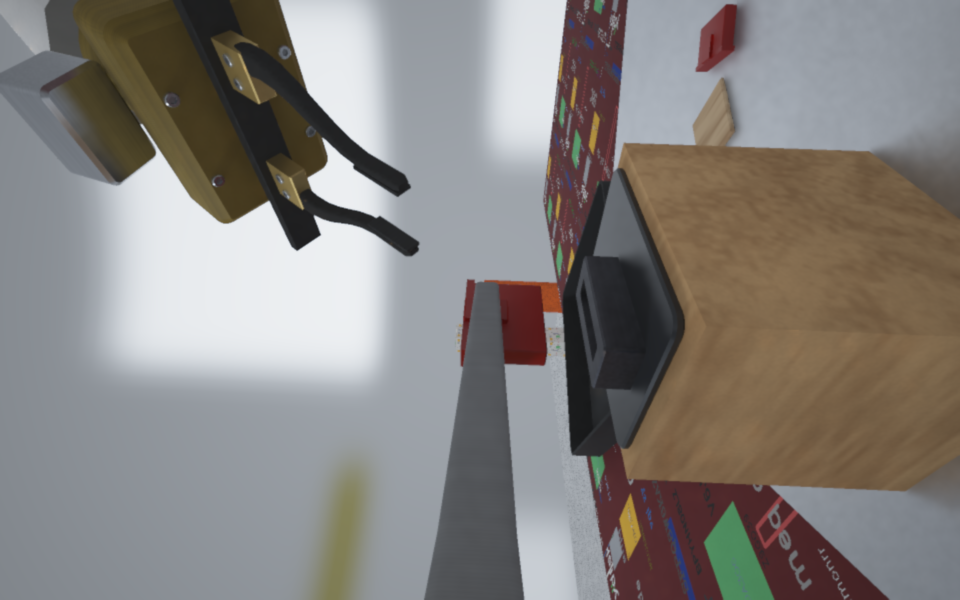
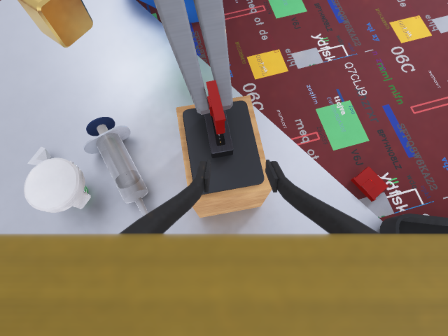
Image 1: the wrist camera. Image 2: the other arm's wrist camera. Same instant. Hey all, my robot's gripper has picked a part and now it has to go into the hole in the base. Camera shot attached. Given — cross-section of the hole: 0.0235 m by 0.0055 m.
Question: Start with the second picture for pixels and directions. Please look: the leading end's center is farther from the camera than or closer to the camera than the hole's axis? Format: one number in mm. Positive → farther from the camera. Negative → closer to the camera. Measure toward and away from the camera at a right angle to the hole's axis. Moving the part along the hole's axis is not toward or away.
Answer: 2.3

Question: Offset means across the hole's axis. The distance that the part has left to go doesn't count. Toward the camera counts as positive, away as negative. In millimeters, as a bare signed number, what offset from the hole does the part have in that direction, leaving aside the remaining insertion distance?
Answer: -2.3

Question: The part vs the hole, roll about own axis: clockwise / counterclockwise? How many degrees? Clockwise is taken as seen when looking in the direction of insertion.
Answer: counterclockwise, 2°

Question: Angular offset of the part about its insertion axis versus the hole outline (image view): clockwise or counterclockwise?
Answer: counterclockwise
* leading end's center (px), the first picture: [543, 323]
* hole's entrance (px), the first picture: [587, 317]
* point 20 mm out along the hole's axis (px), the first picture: [505, 314]
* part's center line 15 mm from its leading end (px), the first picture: [479, 320]
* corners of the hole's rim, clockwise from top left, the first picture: [583, 277], [597, 347], [592, 363], [580, 293]
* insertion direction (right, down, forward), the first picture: [1.00, 0.04, -0.01]
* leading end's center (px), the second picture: [216, 116]
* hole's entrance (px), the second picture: [217, 128]
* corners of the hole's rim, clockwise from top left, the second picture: [210, 113], [219, 111], [225, 144], [216, 146]
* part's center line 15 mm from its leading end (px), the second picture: [215, 103]
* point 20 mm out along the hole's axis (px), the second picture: [216, 112]
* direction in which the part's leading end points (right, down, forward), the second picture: [0.01, 0.31, 0.95]
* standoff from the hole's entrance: 11.0 mm
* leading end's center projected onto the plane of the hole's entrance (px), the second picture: [217, 125]
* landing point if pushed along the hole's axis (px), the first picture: [589, 324]
